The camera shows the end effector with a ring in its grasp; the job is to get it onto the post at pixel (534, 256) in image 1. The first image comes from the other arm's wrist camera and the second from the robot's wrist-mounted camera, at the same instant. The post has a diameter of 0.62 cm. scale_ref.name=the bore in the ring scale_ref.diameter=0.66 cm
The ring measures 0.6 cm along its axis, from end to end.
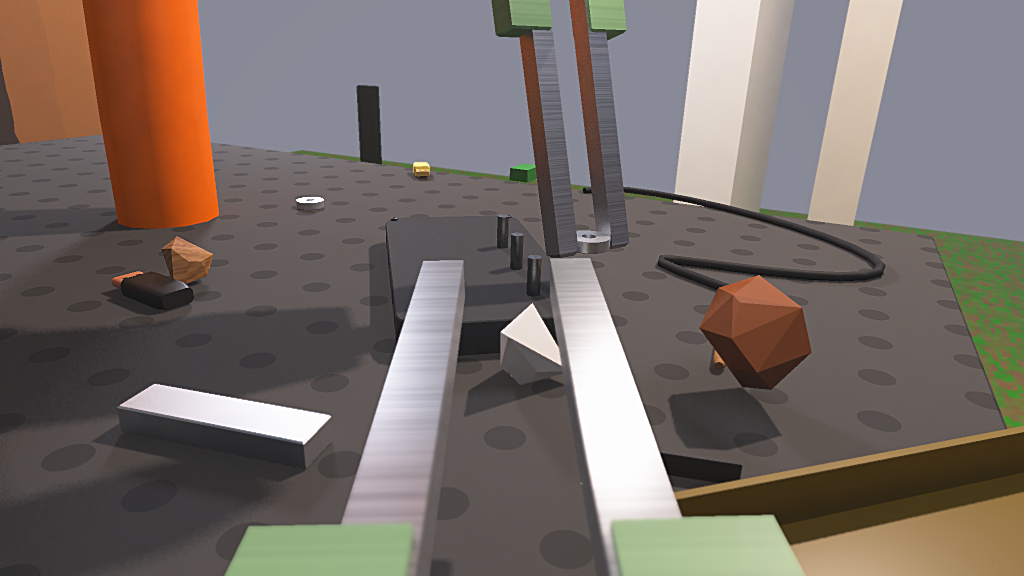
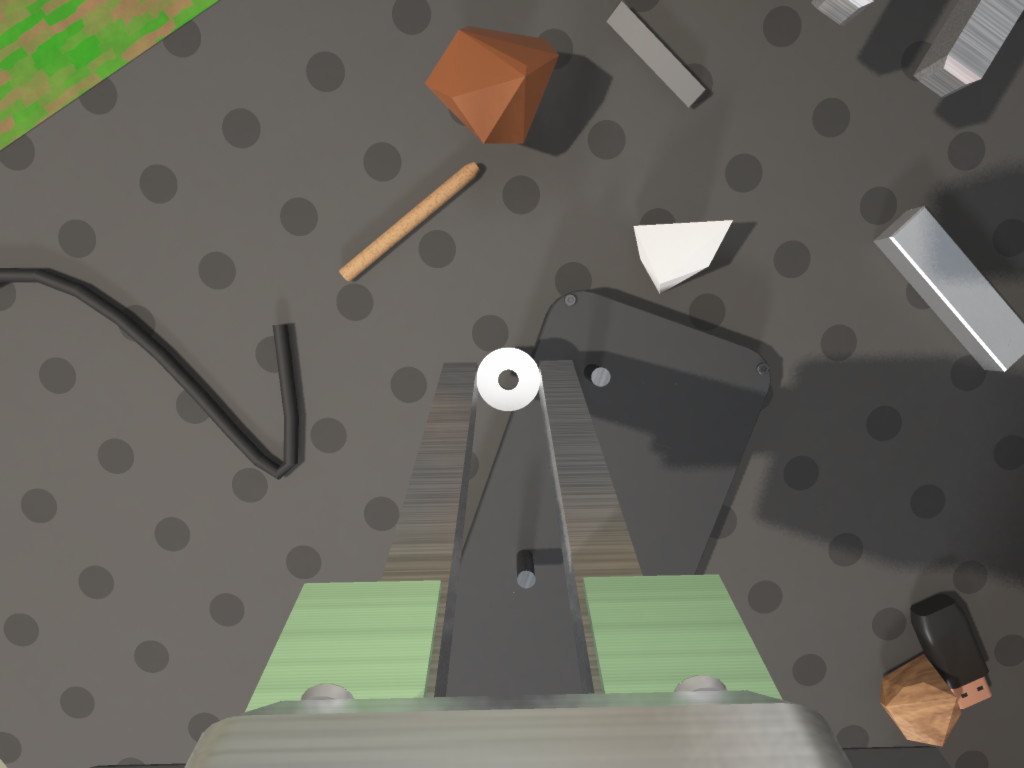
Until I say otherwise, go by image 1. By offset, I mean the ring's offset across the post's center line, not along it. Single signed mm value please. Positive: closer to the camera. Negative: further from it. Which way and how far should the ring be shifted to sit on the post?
18

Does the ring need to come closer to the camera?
Yes.

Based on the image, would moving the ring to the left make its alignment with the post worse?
No
